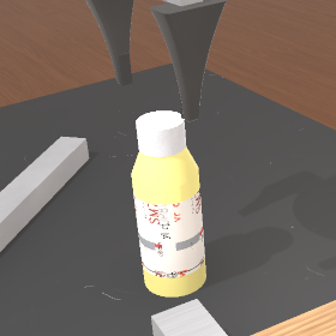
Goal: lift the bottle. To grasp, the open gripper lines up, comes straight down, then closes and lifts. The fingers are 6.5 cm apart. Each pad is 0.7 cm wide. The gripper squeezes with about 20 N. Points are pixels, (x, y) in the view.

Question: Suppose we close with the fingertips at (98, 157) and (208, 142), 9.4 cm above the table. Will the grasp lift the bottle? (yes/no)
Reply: yes
